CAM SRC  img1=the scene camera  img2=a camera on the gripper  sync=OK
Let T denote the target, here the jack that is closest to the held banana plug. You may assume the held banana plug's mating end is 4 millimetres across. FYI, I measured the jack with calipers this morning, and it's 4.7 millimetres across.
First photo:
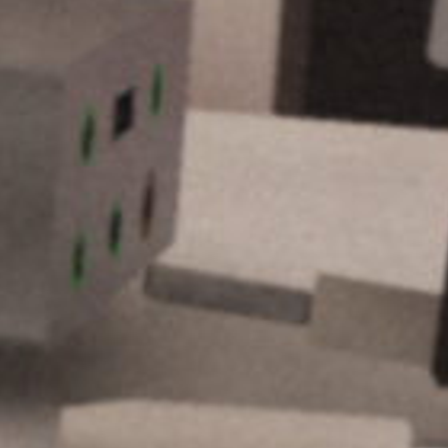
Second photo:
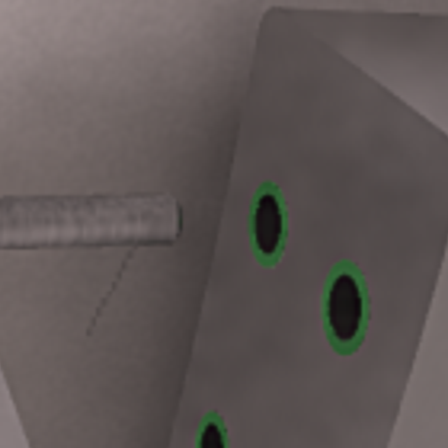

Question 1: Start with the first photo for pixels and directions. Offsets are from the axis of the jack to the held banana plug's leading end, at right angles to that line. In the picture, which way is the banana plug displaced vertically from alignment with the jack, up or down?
Down

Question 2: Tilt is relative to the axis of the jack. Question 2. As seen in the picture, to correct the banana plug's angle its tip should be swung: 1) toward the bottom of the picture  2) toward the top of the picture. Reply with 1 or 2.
1

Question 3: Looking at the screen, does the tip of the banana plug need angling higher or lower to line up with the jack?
Lower

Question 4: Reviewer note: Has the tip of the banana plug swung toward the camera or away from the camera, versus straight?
The tip has swung 4° toward the camera.
